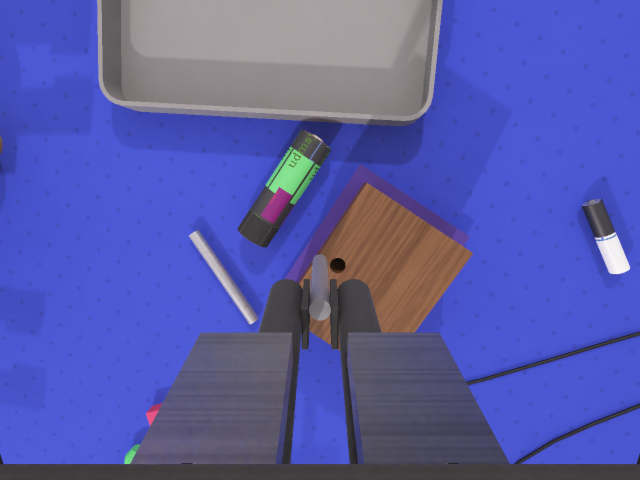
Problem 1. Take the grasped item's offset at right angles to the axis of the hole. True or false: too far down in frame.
False
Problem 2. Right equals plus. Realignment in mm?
8.8 mm
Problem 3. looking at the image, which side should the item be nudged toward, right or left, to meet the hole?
right
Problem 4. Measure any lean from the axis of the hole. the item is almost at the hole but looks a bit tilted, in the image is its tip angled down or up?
its tip is angled up.
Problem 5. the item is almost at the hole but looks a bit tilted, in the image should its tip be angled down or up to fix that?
its tip should be angled down.
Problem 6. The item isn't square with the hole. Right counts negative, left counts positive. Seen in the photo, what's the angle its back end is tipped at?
-4.2°
